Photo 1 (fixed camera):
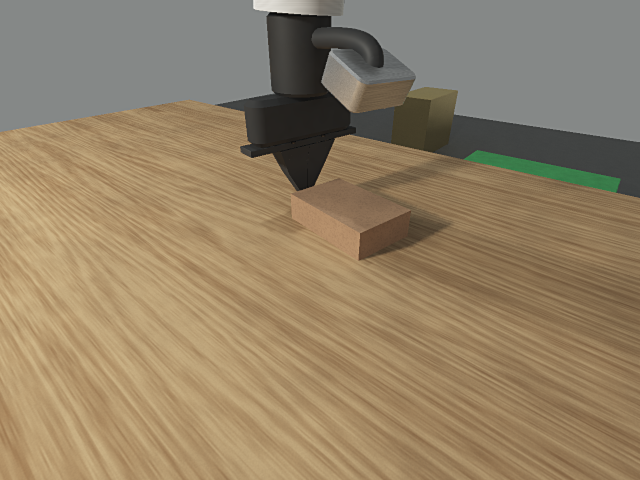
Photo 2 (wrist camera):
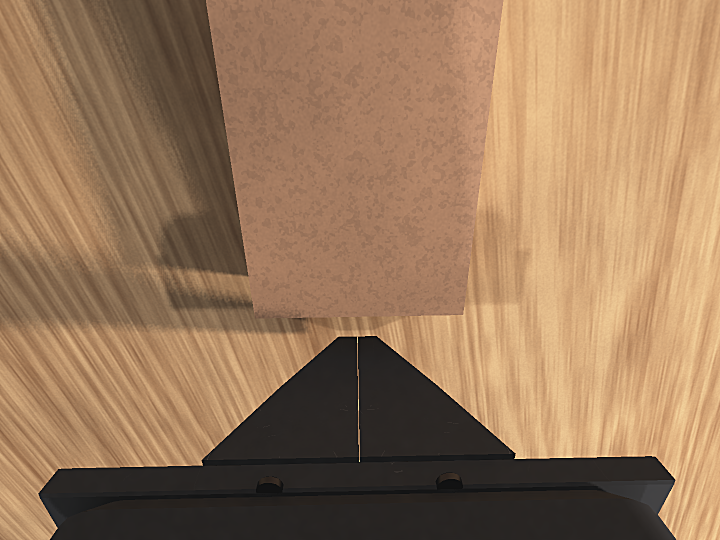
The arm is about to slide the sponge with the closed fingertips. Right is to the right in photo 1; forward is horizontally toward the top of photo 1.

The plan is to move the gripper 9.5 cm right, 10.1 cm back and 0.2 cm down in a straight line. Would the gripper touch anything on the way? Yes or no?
Yes
